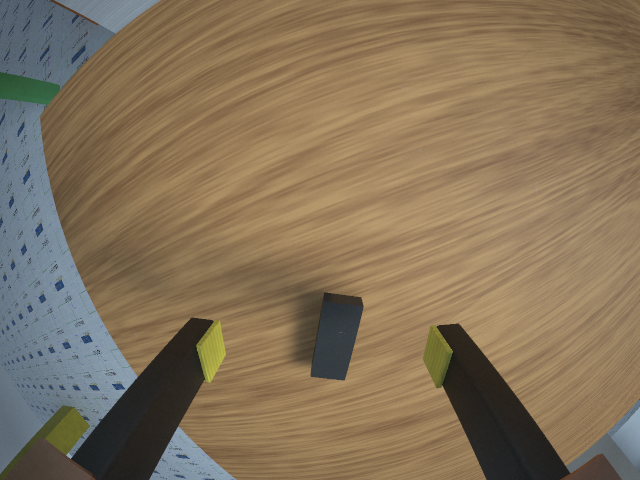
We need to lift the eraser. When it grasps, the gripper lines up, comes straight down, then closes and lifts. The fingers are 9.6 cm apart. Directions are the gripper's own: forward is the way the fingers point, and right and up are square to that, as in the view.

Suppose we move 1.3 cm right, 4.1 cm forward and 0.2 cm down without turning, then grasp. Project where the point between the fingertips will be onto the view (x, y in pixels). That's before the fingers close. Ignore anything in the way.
(347, 308)

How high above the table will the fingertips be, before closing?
0.6 cm

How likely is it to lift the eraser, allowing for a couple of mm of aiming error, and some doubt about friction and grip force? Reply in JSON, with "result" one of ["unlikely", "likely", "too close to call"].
{"result": "likely"}

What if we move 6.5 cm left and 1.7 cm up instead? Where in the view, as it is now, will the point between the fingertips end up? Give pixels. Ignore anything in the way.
(185, 302)

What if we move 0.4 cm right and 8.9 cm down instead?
(327, 449)
